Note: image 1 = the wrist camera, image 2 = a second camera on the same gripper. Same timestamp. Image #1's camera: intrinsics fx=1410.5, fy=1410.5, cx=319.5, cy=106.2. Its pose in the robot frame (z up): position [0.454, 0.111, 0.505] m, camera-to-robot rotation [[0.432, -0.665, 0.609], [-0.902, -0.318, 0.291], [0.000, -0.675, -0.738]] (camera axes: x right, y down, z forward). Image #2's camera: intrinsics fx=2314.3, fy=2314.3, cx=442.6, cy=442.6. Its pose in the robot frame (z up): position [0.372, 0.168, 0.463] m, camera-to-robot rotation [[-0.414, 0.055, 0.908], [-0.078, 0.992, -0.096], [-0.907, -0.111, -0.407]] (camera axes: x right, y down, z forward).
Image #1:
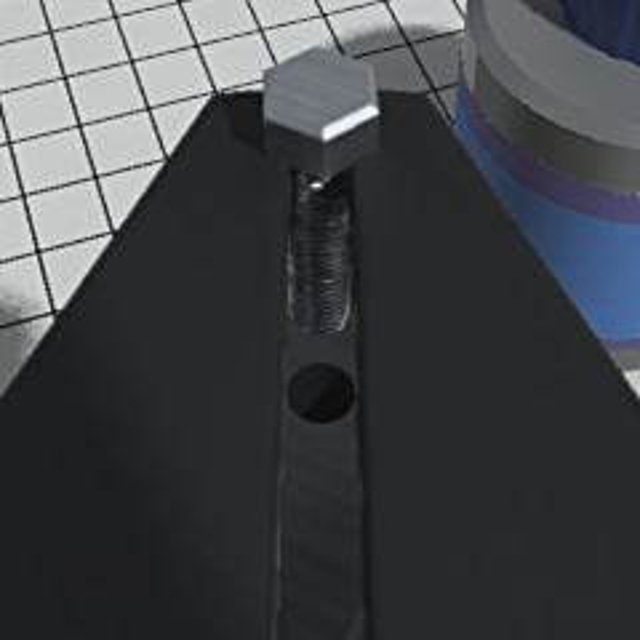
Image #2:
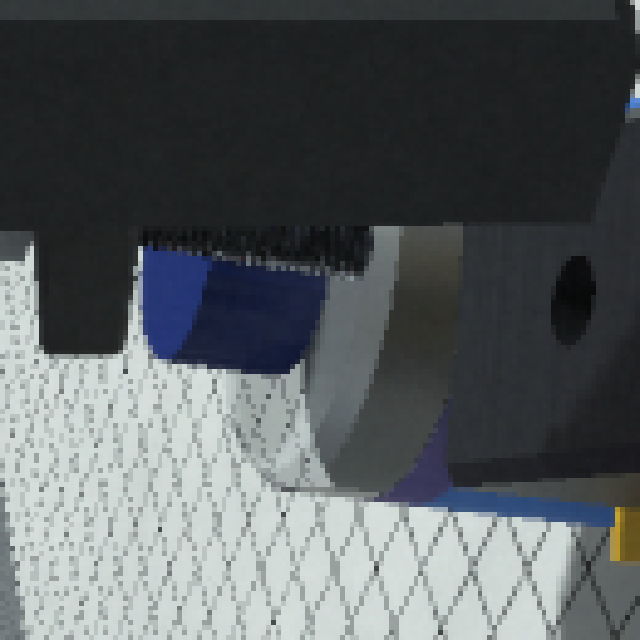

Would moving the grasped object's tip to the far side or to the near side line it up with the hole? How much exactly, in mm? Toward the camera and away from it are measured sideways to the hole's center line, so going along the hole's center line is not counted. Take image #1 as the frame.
2.8 mm to the far side

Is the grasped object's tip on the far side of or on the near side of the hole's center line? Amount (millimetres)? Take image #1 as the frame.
2.8 mm to the near side

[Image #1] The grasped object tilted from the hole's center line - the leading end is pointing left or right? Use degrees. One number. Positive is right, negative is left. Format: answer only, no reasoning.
0

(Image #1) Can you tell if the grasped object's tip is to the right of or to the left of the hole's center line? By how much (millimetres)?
0.1 mm left
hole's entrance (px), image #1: (321, 392)
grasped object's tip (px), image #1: (319, 311)
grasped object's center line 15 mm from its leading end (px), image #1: (319, 199)
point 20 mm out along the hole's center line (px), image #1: (321, 266)
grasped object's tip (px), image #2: (361, 245)
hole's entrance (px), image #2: (572, 300)
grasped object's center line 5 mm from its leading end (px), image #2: (291, 234)
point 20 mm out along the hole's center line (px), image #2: (310, 260)
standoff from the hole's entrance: 17.5 mm
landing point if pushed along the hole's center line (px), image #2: (590, 281)
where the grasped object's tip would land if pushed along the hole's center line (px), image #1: (319, 419)
